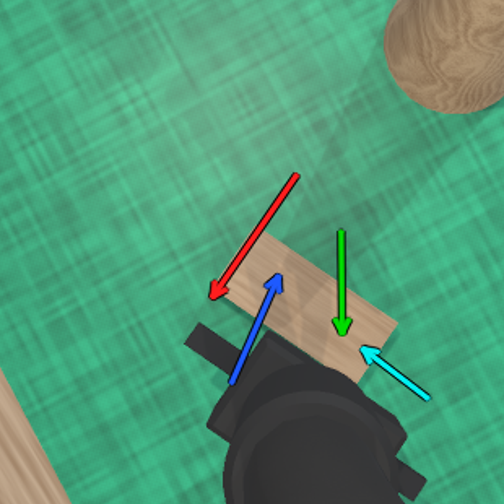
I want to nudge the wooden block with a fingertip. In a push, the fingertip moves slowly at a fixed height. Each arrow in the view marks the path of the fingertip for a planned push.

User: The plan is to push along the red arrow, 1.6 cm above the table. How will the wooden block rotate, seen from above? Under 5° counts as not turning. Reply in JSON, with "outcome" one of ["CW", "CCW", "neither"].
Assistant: {"outcome": "CCW"}
